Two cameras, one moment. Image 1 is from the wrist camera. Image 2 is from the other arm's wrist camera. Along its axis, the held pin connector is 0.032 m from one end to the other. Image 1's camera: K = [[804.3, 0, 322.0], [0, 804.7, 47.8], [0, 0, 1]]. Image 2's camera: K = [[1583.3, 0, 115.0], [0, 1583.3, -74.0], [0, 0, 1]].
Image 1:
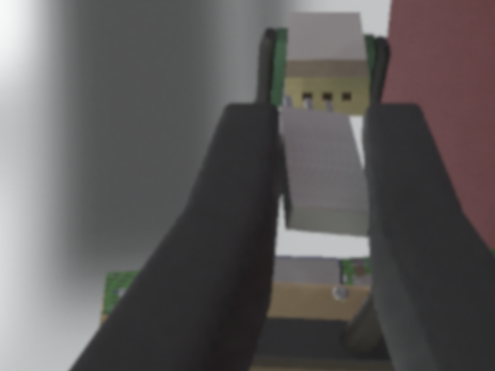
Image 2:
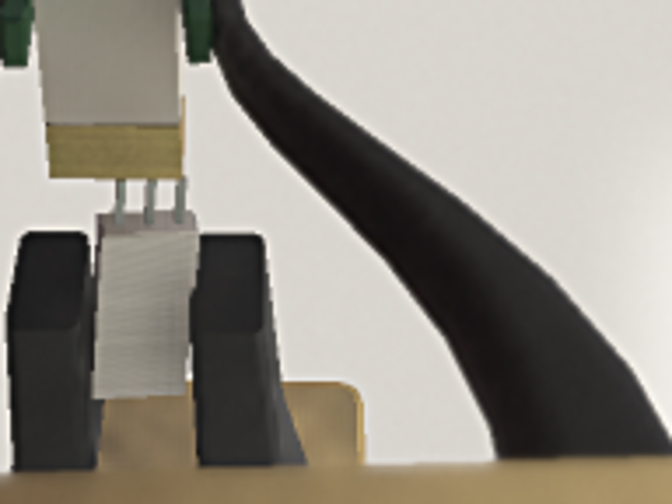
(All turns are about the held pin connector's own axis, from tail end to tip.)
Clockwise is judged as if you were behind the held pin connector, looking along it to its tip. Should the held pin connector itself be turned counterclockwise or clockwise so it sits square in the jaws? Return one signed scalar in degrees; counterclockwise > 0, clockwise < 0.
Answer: 12.0

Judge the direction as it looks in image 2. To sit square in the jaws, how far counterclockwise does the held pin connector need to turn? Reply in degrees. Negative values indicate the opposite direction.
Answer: -12.0
